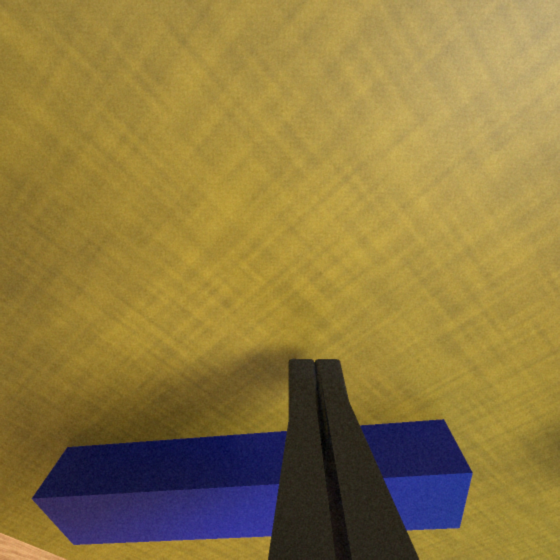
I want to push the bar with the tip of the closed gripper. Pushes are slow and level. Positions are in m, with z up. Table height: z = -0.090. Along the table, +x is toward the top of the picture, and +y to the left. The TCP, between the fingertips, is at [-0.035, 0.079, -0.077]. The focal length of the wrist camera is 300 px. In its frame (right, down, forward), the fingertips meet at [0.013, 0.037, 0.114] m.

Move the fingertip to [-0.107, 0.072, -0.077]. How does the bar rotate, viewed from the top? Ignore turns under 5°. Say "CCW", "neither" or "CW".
CW

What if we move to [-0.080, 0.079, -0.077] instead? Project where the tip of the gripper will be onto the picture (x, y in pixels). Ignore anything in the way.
[308, 450]
